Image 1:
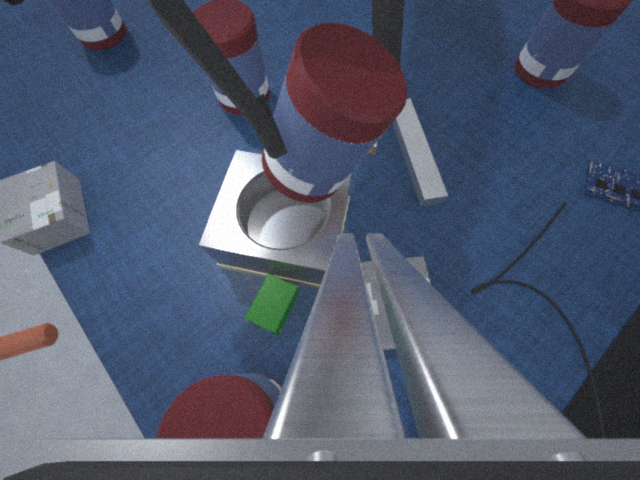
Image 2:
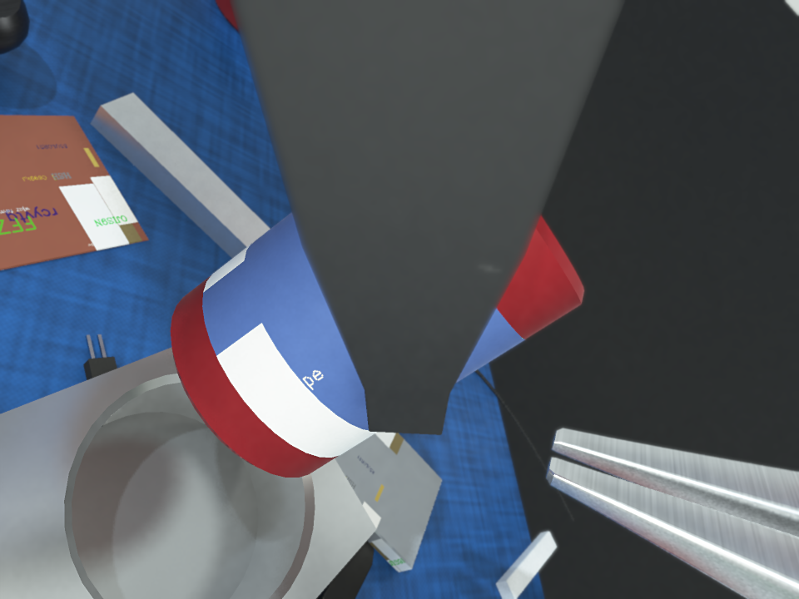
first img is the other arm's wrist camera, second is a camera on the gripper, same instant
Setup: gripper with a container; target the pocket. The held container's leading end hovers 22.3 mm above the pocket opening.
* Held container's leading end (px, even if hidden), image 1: (302, 166)
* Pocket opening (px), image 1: (283, 205)
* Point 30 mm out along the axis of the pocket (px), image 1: (276, 180)
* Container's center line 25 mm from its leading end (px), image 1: (315, 142)
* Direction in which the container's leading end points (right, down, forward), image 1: [-0.34, 0.33, 0.88]
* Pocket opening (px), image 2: (210, 493)
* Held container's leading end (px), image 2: (252, 382)
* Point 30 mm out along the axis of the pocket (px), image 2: (277, 459)
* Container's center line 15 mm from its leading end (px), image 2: (299, 349)
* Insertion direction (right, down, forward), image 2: [-0.69, 0.44, 0.57]
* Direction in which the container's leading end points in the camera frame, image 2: [-0.80, 0.55, 0.23]
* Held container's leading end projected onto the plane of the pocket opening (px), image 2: (208, 412)
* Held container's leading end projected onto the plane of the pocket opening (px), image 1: (304, 186)

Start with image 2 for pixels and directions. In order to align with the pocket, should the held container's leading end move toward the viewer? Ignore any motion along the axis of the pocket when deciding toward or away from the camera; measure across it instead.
Yes

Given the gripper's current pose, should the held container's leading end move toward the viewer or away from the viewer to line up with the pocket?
Toward

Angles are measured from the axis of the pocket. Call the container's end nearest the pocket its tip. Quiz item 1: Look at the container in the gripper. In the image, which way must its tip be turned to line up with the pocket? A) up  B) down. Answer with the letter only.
A

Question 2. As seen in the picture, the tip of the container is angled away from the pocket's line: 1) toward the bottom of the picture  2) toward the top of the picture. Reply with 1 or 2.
1

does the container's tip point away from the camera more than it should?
no

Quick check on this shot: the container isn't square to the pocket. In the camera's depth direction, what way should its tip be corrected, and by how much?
Away from the camera, 21°

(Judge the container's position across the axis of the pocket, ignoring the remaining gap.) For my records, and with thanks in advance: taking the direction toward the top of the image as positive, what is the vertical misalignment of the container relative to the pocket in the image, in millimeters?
+18.3 mm

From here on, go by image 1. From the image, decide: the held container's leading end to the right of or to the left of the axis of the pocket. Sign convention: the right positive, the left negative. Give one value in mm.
17.3

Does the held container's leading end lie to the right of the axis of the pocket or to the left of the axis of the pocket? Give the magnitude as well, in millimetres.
17.3 mm right

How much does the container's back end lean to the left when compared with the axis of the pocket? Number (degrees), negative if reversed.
-21

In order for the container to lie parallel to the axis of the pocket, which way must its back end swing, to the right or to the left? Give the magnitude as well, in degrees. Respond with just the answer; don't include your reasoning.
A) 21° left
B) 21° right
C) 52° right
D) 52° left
A
